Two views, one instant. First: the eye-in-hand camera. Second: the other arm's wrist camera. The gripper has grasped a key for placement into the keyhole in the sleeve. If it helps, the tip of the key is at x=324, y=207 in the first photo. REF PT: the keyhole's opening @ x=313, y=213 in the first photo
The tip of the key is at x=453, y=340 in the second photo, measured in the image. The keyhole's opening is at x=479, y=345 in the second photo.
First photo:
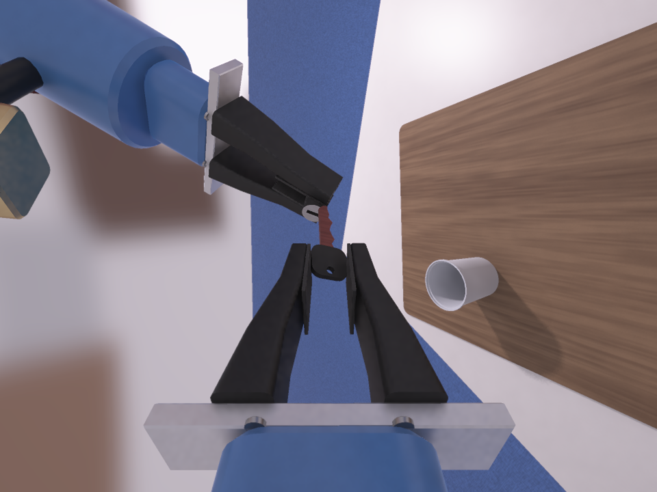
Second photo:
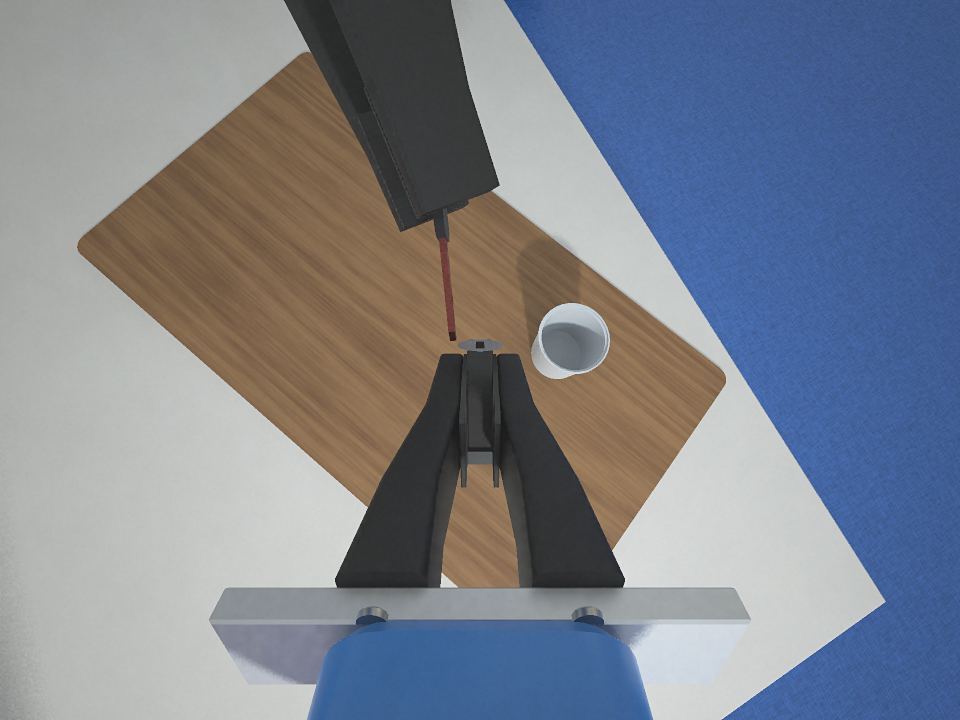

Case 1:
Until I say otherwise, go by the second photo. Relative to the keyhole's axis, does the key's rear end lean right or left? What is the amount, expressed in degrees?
5° left

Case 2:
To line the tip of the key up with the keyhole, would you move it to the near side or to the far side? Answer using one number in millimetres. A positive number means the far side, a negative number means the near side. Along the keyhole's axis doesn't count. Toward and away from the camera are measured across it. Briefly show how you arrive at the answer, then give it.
The second photo: tip at x=453, y=340, keyhole at x=479, y=345
The first photo: tip at x=324, y=207, keyhole at x=313, y=213
Let g be the gap along the axis, d the offset away from the second photo's camera, and s the offset to the right in the second photo
s ≈ -8.2 mm
In the second photo it looks 1.4 mm out along the axis: 0.97 g + 0.26 d + 0.01 s = 1.4
In the first photo it looks 5.4 mm across the axis (right is positive): 0.99 d - 0.12 s = 5.4
Solving: g = 0.3 mm, d = 4.5 mm
So: -4.5

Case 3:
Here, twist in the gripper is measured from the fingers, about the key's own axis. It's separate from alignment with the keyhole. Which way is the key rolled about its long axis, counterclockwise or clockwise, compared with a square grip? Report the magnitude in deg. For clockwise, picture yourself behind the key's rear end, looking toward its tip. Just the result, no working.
22° clockwise

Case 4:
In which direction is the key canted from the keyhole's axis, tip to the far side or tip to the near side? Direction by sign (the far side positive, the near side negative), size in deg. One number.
-10

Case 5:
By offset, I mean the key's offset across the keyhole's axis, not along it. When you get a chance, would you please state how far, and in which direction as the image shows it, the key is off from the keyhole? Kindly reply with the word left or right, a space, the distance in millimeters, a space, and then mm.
left 8.2 mm

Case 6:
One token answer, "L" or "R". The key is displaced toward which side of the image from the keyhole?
L
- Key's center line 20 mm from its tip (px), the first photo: x=326, y=232
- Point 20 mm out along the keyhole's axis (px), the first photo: x=307, y=238
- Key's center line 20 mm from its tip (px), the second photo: x=446, y=276
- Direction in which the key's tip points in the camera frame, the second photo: [0.09, 0.99, 0.12]
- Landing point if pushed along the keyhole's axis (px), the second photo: x=453, y=341
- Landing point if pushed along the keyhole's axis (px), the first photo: x=324, y=206

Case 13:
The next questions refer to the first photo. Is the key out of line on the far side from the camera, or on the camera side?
On the camera side, 7.5 mm.
